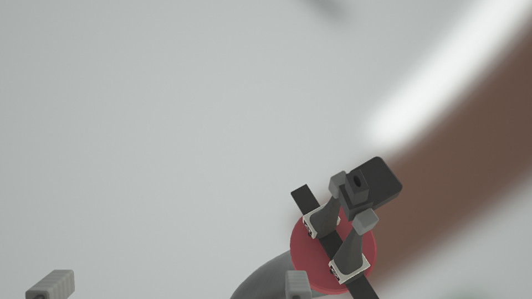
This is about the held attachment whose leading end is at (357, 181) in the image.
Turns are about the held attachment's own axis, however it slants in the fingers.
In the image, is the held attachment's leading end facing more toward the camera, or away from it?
Toward
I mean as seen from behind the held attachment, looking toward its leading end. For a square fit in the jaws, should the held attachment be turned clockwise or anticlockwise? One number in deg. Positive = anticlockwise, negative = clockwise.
-11.1
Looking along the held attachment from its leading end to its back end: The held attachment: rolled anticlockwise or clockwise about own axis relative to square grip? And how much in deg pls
Clockwise, 11.1°
